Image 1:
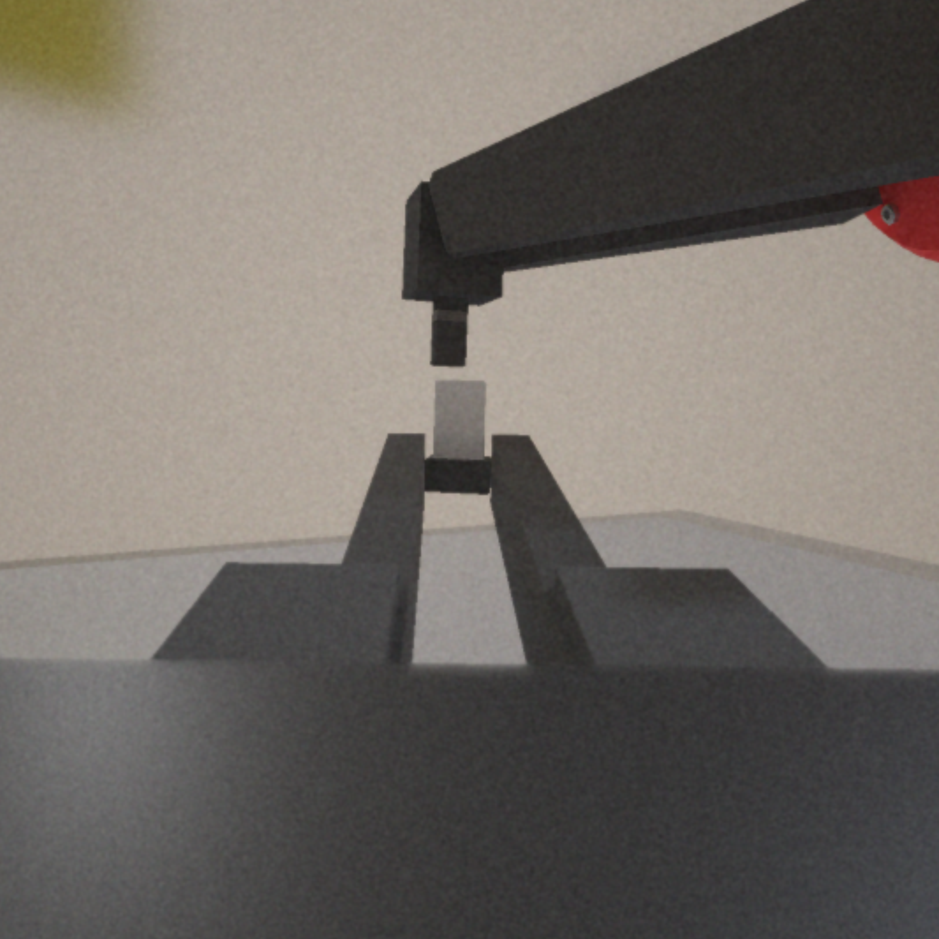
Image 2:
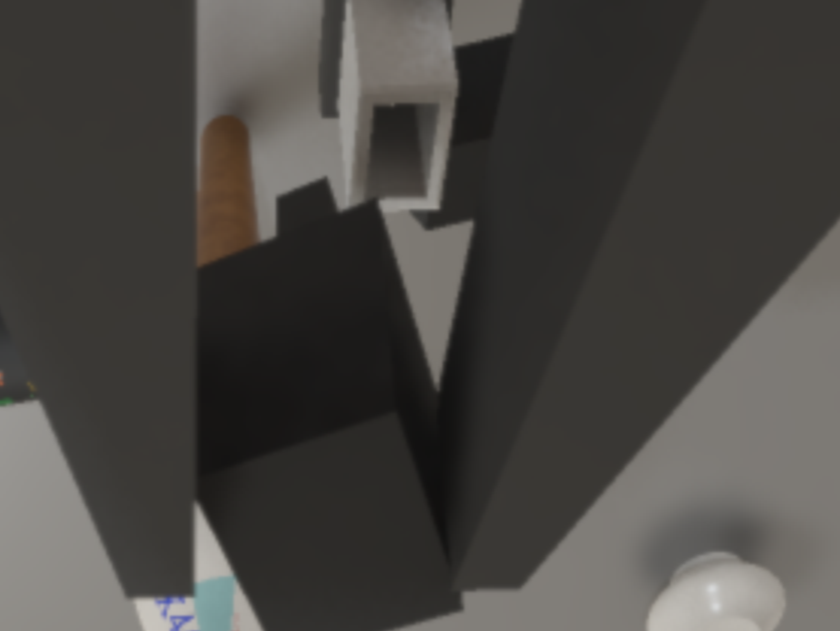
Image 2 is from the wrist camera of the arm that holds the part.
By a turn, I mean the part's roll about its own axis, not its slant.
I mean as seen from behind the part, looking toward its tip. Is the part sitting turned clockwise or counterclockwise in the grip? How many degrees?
counterclockwise, 21.8 deg
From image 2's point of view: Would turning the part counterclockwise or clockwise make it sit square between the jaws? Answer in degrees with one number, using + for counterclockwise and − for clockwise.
-21.8
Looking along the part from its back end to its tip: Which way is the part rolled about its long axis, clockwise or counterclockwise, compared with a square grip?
counterclockwise
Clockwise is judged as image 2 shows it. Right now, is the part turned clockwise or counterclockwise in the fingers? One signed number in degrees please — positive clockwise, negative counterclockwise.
-21.8
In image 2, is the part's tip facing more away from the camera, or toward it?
away
